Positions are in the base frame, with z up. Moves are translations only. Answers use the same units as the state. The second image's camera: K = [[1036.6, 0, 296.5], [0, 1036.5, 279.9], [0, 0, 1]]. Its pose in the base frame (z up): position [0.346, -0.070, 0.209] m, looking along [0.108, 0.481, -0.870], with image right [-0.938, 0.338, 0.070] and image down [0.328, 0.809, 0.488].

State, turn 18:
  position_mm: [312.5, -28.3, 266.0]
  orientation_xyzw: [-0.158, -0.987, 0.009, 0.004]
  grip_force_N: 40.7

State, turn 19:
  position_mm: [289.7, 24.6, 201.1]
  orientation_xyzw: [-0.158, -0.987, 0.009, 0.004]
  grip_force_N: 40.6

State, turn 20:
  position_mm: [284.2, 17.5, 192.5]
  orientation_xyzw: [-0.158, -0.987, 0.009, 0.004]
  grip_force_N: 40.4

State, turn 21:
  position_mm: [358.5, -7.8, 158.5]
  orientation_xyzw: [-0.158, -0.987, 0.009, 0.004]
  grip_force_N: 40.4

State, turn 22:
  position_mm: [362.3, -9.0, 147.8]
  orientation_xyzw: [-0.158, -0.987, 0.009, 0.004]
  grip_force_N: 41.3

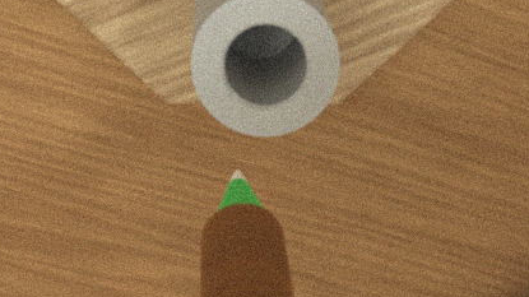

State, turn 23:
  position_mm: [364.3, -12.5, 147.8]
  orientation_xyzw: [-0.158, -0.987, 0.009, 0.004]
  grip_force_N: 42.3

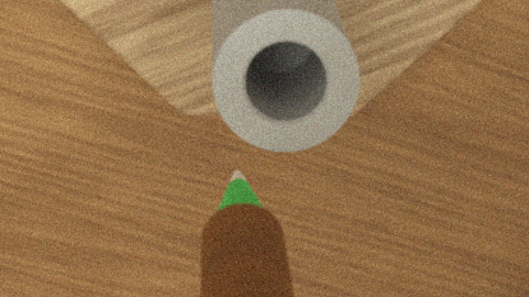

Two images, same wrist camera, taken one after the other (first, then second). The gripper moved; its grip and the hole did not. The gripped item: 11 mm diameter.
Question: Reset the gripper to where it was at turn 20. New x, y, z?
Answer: [284.2, 17.5, 192.5]
